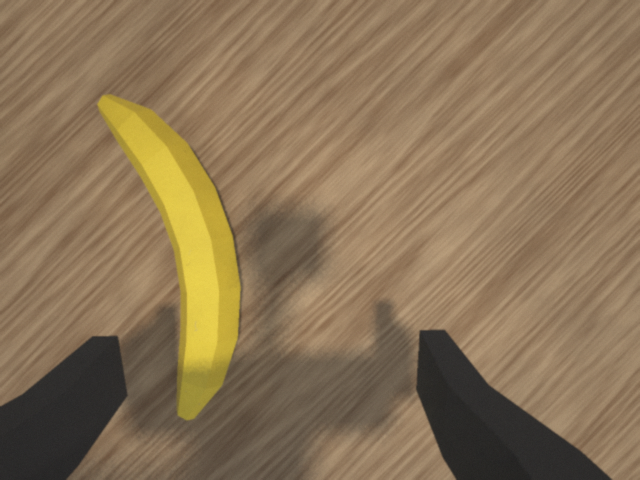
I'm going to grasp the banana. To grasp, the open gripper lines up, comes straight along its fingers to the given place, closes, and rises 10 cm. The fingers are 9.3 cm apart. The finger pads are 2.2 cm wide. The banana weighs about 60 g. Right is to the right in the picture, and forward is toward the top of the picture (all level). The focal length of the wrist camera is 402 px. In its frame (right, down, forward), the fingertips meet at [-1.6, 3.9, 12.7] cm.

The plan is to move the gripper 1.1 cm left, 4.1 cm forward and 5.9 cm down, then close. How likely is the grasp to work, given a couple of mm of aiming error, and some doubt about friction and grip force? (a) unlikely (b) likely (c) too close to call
c
